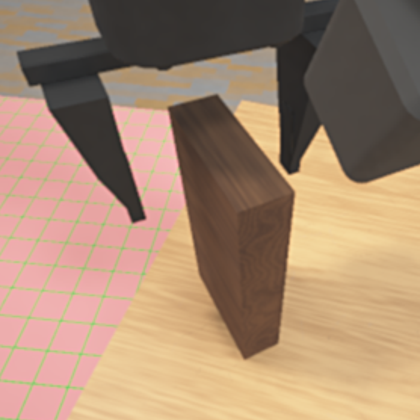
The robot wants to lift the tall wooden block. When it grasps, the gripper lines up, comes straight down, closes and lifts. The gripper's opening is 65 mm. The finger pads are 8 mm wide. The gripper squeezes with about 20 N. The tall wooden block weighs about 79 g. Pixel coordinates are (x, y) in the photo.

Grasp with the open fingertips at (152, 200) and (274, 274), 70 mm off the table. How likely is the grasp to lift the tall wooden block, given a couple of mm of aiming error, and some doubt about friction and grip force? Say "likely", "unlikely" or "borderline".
borderline
